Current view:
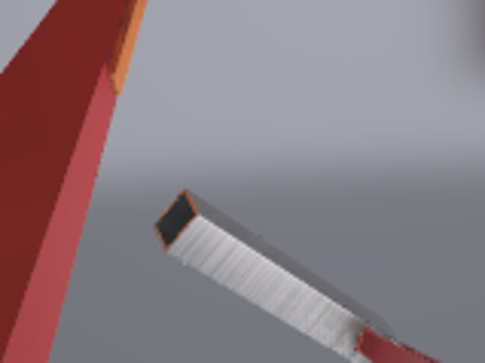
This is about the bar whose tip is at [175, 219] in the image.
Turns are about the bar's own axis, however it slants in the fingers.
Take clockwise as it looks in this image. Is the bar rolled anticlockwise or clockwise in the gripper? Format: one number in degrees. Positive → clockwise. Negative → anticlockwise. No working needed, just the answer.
+17.4

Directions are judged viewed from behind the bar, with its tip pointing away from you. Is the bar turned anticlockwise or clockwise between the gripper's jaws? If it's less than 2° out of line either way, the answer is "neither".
anticlockwise

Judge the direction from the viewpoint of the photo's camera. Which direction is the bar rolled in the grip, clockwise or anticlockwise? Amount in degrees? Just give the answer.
17.4° clockwise

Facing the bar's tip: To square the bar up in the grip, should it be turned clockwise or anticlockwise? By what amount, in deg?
17.4° anticlockwise
